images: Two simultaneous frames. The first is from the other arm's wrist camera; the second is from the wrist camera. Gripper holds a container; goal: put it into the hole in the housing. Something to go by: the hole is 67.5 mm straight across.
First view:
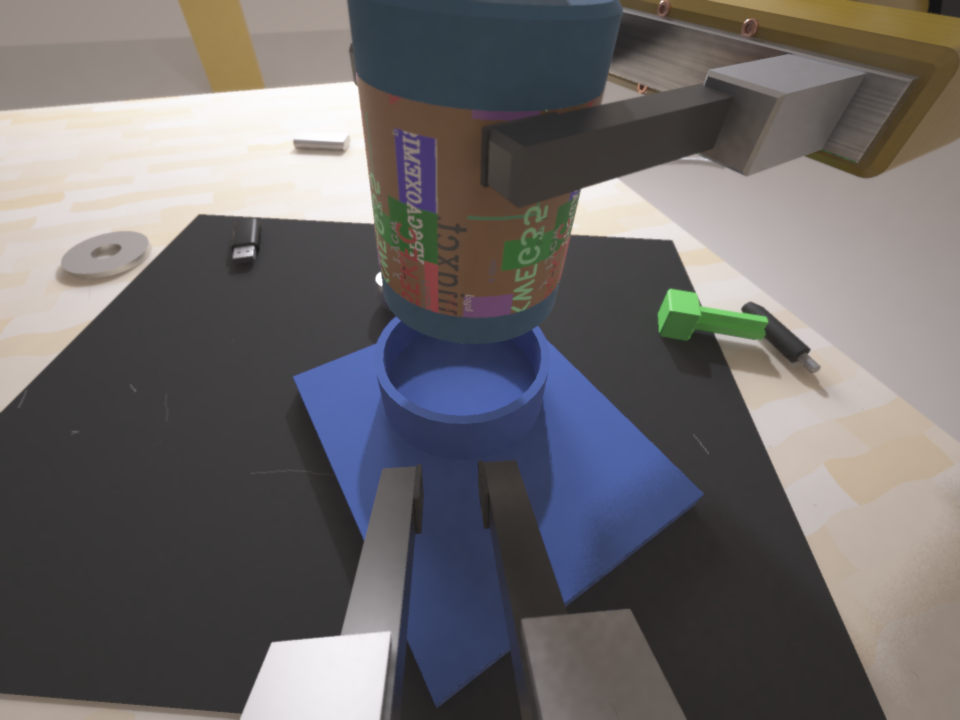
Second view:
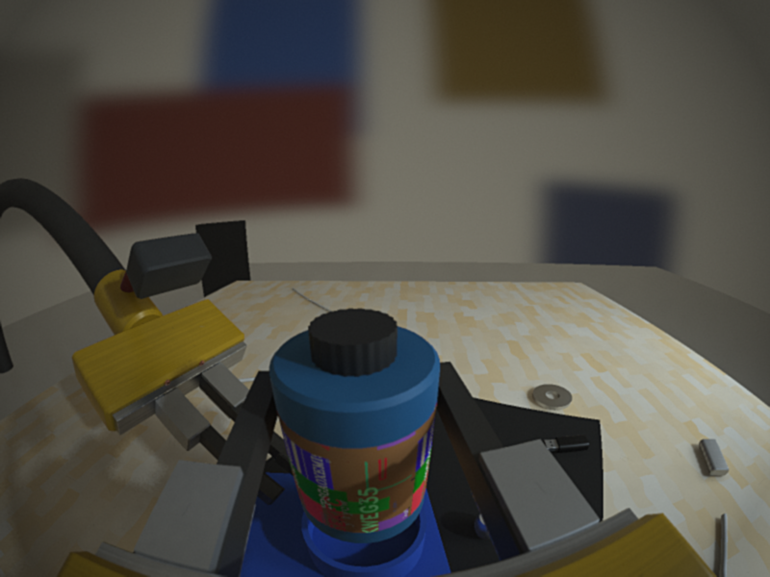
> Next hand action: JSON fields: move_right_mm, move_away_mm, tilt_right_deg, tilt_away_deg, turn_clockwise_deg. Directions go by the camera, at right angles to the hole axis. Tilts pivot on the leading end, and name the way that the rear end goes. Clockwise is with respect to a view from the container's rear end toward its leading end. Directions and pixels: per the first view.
{"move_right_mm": -2.8, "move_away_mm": -2.3, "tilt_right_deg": -2, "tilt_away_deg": -2, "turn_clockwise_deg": 0}
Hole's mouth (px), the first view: (462, 350)
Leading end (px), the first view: (469, 288)
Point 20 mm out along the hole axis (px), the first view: (462, 315)
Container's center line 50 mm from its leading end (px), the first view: (477, 152)
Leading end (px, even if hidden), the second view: (362, 493)
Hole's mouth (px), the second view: (363, 519)
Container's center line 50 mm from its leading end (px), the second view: (358, 428)
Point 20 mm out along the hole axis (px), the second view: (362, 501)
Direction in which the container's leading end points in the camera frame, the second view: [0.01, 0.96, 0.29]
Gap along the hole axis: 31.9 mm
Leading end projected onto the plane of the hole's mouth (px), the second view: (365, 524)
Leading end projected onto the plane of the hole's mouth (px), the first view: (469, 346)
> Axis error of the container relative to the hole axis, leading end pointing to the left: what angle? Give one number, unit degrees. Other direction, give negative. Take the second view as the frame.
0
